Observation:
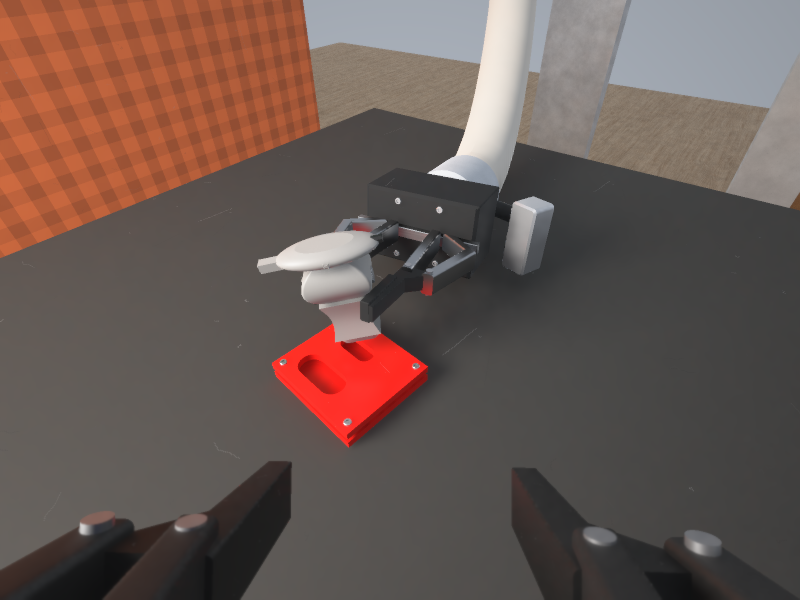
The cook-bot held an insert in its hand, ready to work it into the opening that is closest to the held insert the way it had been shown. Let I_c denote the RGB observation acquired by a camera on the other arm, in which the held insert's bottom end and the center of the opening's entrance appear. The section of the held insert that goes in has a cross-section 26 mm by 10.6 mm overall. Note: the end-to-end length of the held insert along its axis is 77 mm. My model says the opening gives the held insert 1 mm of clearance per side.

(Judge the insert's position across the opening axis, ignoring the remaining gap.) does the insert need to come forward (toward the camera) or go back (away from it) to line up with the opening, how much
back, 1 mm
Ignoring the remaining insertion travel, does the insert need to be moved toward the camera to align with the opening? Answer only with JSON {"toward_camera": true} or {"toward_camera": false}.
{"toward_camera": false}
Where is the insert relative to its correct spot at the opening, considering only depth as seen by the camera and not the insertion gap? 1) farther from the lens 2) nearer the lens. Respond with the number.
2
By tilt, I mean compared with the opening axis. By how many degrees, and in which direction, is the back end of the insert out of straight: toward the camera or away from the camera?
3°, toward the camera
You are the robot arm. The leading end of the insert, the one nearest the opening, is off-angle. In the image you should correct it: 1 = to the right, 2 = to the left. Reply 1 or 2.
2
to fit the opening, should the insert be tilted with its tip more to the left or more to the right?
left
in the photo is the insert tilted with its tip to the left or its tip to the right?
right
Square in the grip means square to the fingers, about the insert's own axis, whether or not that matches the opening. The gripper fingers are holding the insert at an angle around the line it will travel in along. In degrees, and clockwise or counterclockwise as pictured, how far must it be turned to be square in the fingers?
31 degrees, clockwise
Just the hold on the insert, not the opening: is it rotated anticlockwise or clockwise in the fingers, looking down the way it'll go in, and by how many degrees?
Anticlockwise, 31°
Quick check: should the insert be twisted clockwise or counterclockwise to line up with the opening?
clockwise
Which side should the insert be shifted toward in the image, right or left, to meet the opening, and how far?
Left, 4 mm
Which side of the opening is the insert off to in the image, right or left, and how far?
Right, 4 mm
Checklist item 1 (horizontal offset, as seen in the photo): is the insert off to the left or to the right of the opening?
Right
